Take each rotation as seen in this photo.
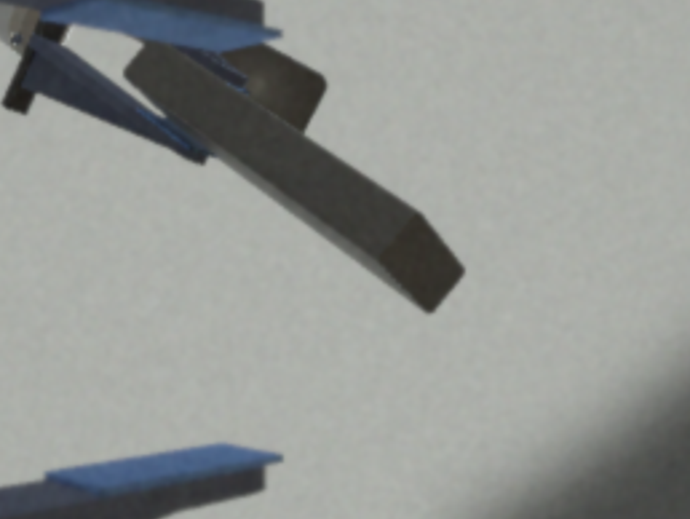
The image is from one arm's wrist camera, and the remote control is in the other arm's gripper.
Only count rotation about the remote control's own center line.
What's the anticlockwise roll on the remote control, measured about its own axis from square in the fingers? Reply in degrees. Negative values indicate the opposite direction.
-18
